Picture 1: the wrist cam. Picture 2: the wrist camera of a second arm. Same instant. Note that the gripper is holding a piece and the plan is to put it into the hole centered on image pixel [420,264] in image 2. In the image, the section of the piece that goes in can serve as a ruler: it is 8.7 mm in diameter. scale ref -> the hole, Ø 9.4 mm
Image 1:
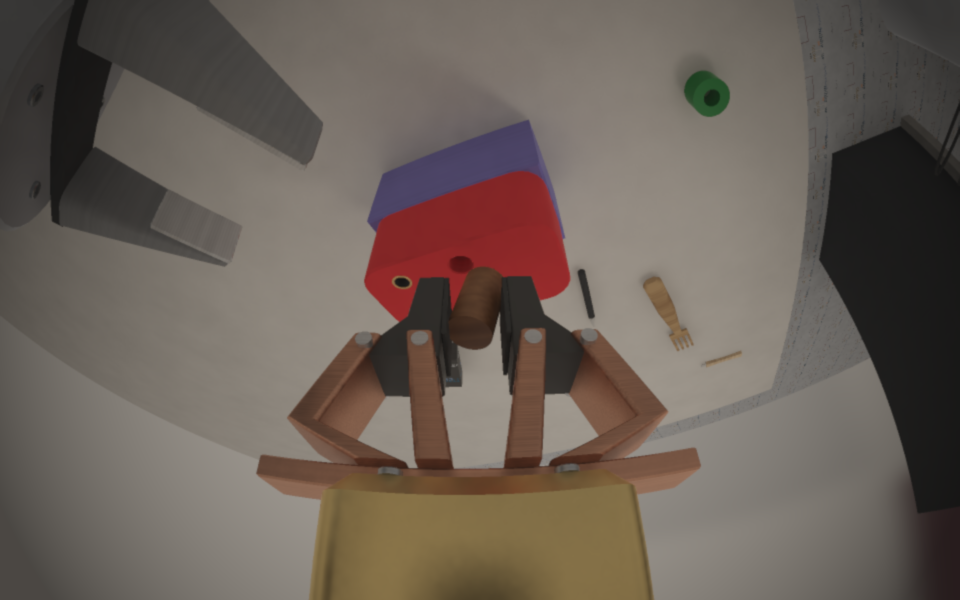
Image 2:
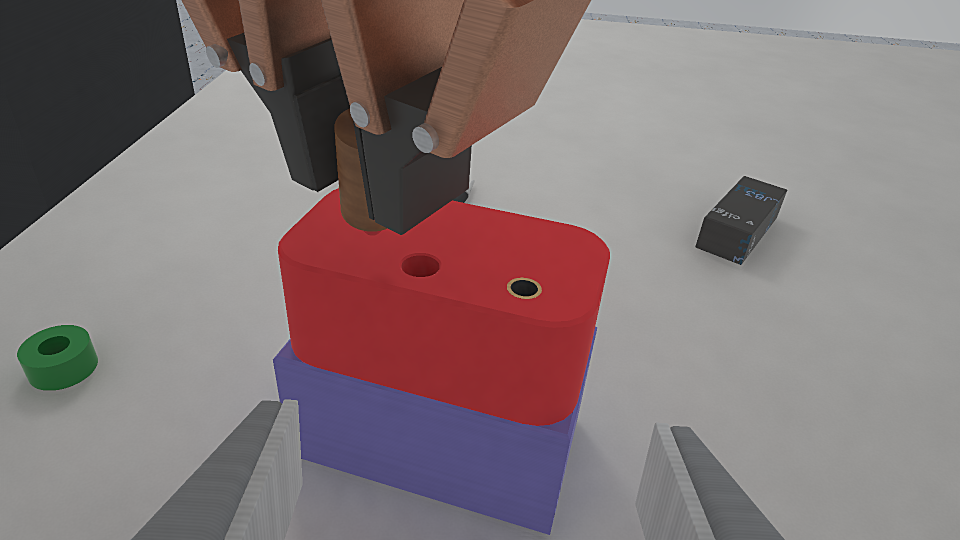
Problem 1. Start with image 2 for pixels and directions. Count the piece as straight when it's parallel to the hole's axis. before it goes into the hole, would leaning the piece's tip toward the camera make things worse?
no
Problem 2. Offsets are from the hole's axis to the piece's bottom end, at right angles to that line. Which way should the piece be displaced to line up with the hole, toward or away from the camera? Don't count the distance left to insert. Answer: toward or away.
toward
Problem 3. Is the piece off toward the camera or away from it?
away
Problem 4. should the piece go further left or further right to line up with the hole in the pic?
further right
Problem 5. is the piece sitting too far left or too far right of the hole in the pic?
too far left
